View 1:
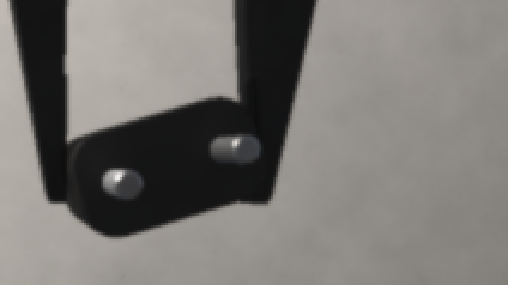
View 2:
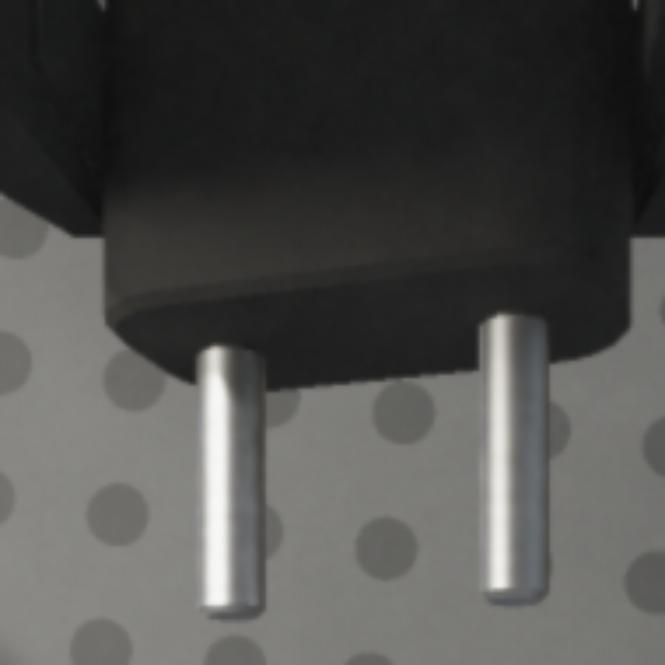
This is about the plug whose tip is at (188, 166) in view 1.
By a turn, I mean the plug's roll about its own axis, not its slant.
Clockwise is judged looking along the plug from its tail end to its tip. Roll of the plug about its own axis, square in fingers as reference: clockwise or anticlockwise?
Clockwise

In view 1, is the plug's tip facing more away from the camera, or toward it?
Toward

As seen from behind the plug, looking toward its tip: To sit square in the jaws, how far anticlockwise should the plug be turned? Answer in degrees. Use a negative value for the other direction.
17

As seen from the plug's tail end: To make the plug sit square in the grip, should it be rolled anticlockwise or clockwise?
Anticlockwise
